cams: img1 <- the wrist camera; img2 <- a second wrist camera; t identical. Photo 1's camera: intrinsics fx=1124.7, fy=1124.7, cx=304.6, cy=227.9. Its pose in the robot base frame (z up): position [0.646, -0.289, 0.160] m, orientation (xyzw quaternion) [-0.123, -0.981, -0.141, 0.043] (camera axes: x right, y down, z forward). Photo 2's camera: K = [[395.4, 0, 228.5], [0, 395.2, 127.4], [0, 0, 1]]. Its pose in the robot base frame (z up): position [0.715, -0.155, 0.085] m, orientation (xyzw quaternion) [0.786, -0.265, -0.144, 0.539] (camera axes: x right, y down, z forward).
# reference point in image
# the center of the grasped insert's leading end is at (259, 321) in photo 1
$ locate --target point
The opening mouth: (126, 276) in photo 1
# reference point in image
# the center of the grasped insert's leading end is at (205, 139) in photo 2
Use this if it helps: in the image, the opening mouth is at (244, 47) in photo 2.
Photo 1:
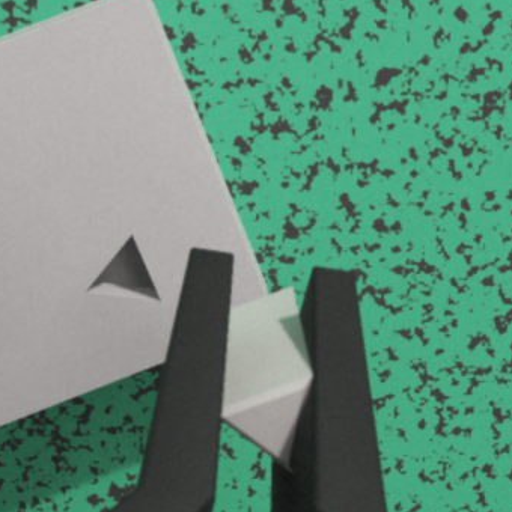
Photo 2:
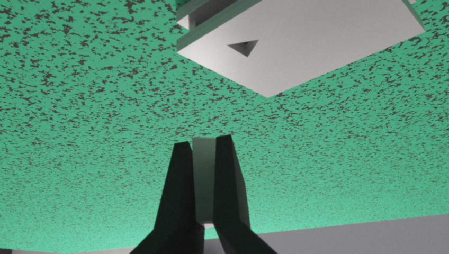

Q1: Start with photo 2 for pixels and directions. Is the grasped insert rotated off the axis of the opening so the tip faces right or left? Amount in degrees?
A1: 2° left
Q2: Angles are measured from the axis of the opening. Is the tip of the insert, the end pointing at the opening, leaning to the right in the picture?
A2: No
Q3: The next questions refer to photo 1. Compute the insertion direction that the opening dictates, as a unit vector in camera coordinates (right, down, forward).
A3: [-0.12, -0.27, 0.96]
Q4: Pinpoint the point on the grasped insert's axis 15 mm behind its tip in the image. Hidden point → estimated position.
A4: (266, 376)
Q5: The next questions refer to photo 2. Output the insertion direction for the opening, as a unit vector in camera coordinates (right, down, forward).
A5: [-0.06, -0.92, 0.38]
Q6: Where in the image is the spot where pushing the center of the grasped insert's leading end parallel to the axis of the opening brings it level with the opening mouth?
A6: (202, 63)
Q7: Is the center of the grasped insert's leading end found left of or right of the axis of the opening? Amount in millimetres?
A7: 13.7 mm left
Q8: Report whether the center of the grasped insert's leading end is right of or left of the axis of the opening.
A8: Left
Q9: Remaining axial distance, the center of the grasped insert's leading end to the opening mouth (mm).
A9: 26.6 mm
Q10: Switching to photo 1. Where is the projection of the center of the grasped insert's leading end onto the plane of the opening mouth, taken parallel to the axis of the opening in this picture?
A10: (243, 252)
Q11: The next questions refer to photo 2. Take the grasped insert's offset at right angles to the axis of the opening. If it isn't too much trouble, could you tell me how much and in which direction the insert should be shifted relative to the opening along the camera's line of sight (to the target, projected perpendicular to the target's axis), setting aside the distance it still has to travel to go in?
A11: 8.0 mm toward the camera
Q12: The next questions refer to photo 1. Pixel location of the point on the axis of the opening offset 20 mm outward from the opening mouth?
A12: (120, 329)
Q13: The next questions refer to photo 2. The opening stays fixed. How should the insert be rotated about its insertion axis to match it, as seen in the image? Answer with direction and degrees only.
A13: counterclockwise 31 degrees
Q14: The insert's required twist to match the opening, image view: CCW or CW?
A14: CCW
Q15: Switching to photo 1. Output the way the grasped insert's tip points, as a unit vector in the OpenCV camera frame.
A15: [-0.08, -0.28, 0.96]
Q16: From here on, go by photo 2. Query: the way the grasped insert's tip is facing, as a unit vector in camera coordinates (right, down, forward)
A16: [-0.09, -0.91, 0.40]
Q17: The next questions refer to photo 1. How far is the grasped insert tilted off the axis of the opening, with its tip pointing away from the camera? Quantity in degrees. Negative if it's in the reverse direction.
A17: -1
